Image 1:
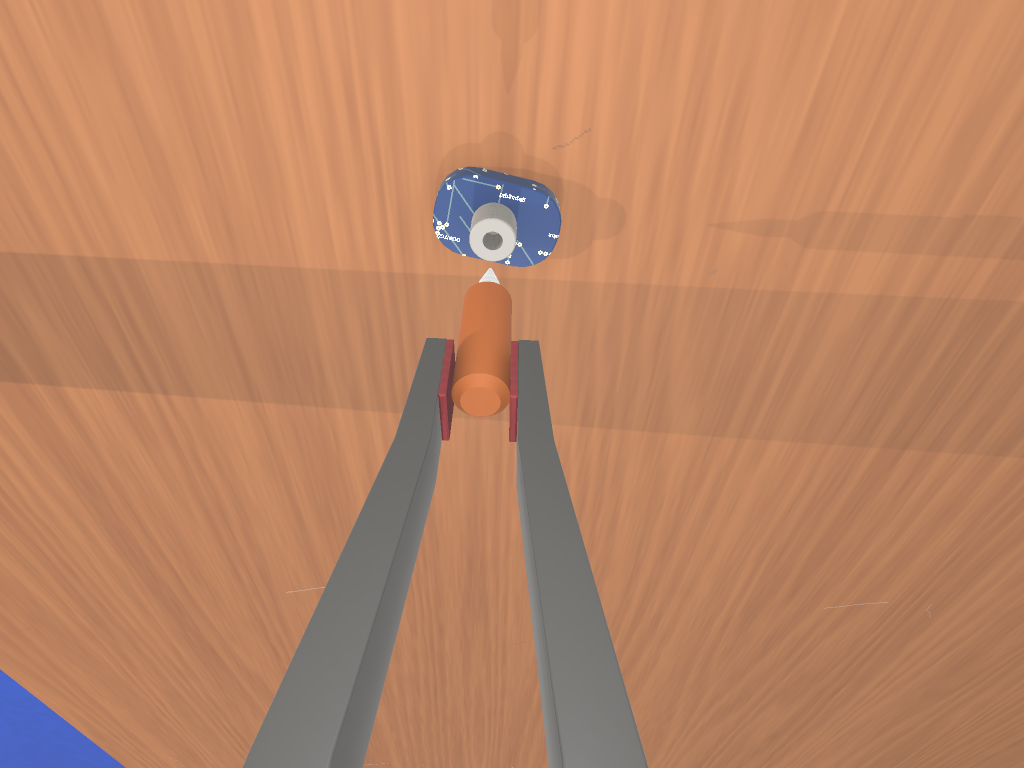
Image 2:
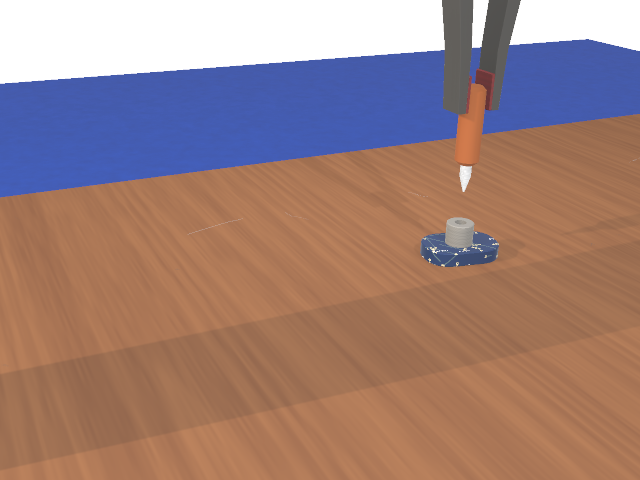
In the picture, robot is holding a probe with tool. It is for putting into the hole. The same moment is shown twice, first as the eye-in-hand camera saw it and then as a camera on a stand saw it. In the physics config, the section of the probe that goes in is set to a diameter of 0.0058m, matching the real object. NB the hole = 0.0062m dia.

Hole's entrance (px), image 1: [492, 241]
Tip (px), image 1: [490, 269]
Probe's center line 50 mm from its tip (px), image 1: [481, 385]
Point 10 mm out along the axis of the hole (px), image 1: [491, 256]
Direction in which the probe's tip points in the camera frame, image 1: [0.01, -0.66, 0.76]
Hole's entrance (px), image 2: [460, 222]
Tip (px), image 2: [463, 191]
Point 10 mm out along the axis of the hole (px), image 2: [462, 204]
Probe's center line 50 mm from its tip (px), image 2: [473, 96]
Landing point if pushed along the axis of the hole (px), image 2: [460, 222]
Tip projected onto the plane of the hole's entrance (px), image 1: [492, 240]
